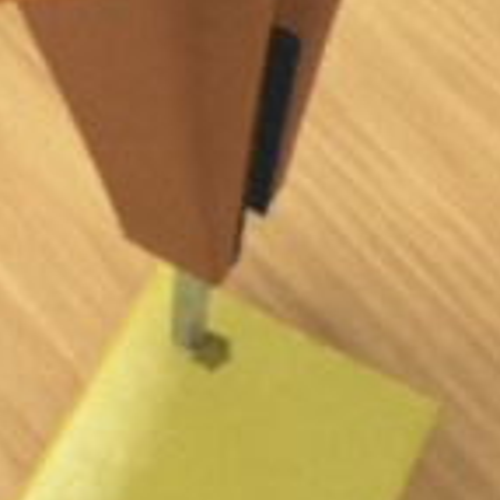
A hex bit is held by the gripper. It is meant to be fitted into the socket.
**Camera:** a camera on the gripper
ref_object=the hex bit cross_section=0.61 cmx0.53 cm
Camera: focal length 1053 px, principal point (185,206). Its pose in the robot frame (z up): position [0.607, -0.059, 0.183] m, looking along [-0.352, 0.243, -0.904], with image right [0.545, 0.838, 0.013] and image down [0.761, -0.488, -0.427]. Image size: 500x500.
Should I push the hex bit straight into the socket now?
No. Tilt the hex bit's rear end 2° toward the viewer, pivoting on its bottom. Twist it 2° anticlockwise, as seen from its rear end. Move the hex bit 4.0 mm to the right and 1.4 mm toward the viewer. Then guide it straight in.
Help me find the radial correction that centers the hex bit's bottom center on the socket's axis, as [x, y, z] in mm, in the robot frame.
[3.6, 2.3, 0.0]
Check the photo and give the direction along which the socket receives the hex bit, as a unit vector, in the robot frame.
[0.00, 0.00, -1.00]
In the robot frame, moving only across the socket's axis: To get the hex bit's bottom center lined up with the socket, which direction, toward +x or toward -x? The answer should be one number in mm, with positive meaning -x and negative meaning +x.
-3.6
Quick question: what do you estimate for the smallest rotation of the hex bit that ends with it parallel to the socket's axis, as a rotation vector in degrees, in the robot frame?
[2, 1, 0]
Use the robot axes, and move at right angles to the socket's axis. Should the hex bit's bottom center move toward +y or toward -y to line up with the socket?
+y
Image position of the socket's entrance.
(211,348)
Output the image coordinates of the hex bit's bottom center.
(187,334)
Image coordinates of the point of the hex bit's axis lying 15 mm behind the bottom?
(190,298)
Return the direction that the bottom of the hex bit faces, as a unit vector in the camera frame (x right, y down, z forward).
[-0.03, 0.46, 0.89]
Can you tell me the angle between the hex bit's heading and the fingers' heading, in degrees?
2
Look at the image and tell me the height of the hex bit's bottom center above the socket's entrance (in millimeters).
1.8
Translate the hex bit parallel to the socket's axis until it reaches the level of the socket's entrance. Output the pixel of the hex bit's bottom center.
(186,338)
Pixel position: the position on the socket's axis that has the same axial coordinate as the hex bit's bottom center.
(211,345)
